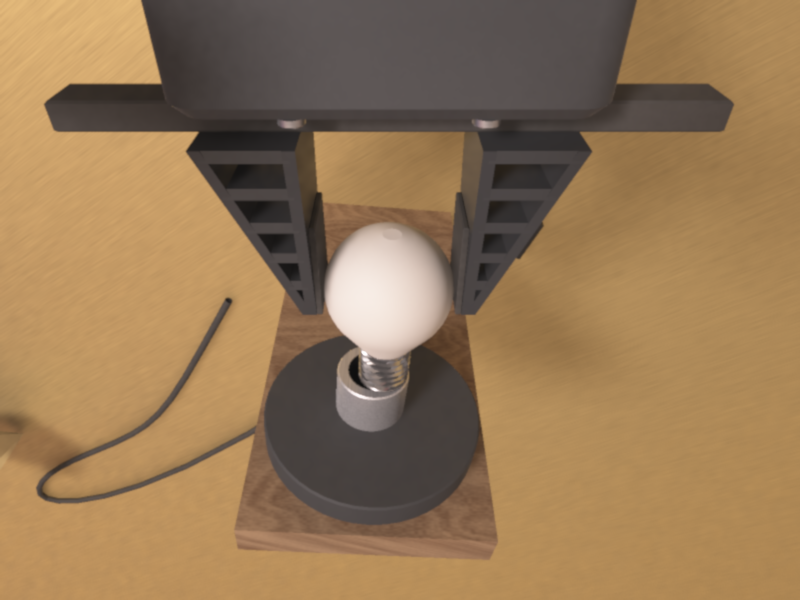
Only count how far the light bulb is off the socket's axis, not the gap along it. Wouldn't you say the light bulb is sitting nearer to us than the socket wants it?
Yes
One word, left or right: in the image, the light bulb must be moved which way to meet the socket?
left
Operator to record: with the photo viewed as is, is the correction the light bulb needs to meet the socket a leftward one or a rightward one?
Leftward
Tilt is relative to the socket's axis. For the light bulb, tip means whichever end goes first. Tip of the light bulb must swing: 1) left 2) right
1
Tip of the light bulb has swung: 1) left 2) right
2
